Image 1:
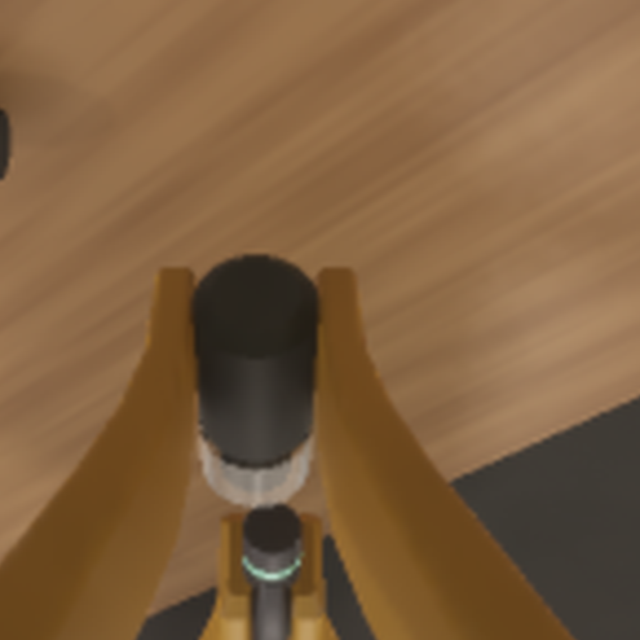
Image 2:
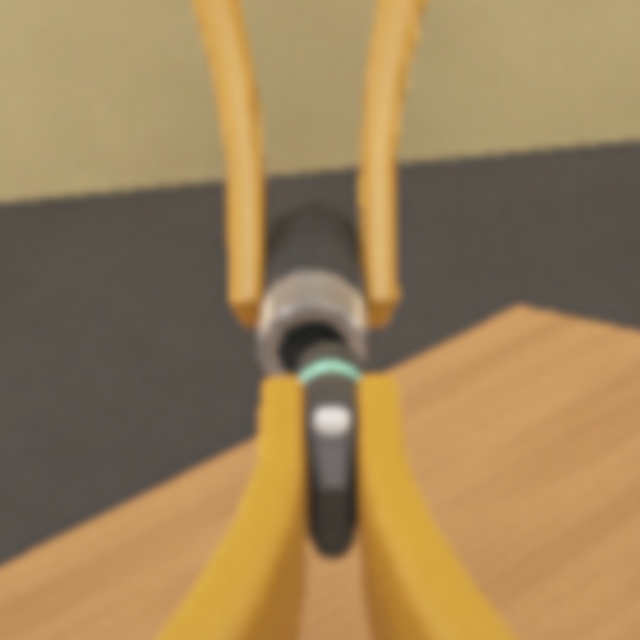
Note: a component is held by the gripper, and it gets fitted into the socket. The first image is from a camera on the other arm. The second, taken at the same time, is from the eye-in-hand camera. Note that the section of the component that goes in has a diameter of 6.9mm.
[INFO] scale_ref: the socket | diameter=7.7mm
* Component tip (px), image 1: (272, 527)
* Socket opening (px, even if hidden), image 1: (255, 461)
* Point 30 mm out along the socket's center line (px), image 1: (255, 574)
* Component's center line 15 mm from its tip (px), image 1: (271, 581)
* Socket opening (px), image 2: (313, 352)
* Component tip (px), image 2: (331, 371)
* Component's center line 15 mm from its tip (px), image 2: (331, 443)
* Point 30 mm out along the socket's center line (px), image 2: (312, 494)
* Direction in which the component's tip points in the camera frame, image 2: [-0.05, -0.50, 0.86]
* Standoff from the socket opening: 10.6 mm
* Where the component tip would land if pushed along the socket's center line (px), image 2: (330, 327)
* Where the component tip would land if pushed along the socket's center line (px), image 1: (273, 484)
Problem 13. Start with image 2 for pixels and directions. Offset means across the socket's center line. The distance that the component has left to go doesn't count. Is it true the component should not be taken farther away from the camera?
No
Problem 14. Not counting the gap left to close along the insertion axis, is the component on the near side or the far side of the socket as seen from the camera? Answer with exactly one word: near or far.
near
